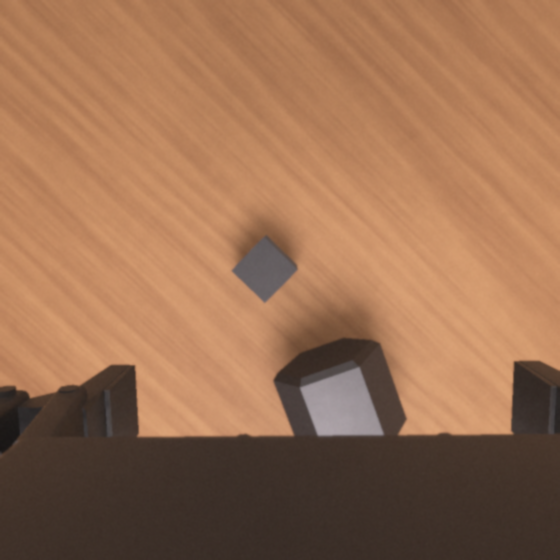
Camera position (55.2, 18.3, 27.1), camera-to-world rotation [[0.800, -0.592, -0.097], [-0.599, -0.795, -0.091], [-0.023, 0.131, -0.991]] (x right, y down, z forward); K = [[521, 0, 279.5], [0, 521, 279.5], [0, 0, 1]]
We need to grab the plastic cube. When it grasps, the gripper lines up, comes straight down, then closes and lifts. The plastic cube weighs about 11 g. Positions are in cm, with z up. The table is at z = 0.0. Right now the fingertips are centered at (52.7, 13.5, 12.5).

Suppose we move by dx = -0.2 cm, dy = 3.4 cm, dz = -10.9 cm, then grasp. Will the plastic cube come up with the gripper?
Yes

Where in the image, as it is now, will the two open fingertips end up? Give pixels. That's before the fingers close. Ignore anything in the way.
(156, 270) and (377, 267)

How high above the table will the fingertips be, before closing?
1.6 cm

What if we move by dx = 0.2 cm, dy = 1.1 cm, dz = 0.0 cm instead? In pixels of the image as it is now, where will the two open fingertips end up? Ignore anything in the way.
(119, 365) and (496, 361)

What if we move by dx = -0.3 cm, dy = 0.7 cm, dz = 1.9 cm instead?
(92, 410) and (519, 406)
